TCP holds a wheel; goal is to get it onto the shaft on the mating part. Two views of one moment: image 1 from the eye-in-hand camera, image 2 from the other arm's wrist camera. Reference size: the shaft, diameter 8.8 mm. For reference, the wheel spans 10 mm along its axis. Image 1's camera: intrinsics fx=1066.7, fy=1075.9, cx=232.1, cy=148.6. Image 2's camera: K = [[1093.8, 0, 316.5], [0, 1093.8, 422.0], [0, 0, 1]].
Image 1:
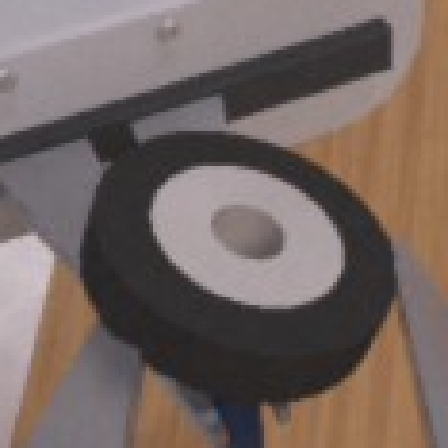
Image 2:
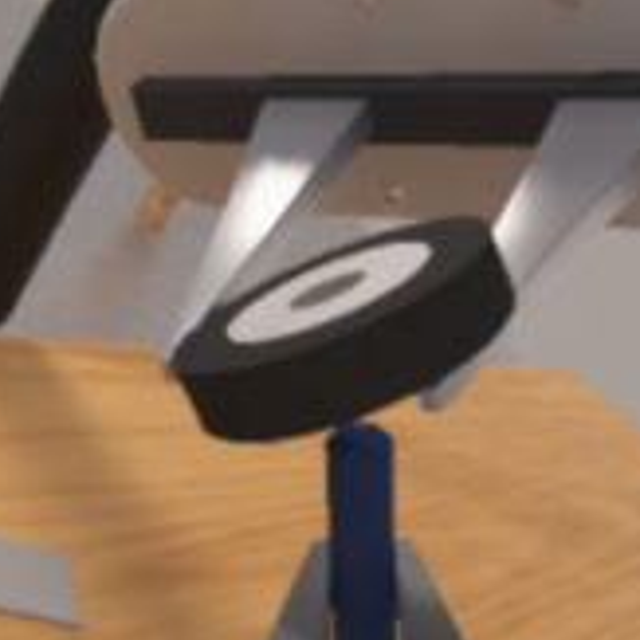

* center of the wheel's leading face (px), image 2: (356, 360)
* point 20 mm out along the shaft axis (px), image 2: (355, 274)
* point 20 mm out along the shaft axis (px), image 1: (218, 220)
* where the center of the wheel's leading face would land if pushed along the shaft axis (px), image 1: (232, 318)
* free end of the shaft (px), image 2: (359, 430)
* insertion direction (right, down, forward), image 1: [0.05, 0.69, 0.72]
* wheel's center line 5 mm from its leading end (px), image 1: (239, 256)
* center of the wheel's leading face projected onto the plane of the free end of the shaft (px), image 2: (358, 425)
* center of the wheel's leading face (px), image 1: (229, 282)
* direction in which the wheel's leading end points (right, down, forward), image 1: [-0.27, 0.76, 0.59]
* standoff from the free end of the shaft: 9 mm

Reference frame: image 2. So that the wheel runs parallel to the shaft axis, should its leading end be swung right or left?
left

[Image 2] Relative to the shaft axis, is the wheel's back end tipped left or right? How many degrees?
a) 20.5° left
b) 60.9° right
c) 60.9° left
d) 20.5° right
a

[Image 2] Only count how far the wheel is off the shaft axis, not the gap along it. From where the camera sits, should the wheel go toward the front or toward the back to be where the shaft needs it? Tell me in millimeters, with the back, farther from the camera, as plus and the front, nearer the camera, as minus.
-2 mm

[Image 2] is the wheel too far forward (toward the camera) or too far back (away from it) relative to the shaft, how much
too far back, 2 mm
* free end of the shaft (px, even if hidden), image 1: (226, 309)

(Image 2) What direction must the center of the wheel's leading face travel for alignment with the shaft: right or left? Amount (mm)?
0 mm

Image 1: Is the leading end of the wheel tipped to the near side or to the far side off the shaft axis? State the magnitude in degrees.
near side, 7.5°

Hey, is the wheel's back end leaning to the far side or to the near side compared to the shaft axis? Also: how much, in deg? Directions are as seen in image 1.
far side, 7.5°
